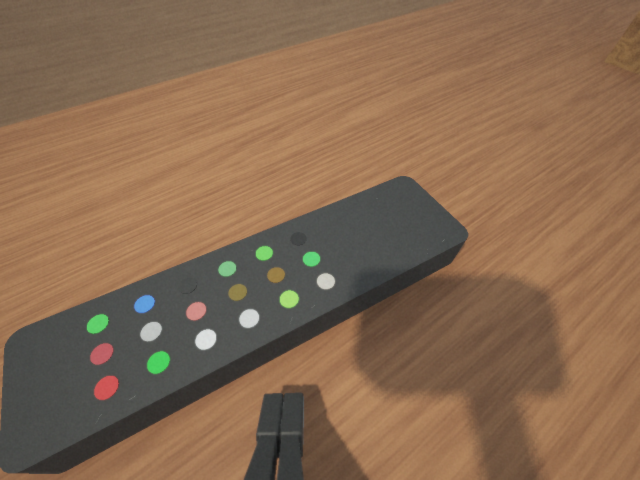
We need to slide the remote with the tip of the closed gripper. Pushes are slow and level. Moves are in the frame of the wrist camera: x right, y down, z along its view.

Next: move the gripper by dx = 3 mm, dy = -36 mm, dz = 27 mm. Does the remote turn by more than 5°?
Yes.
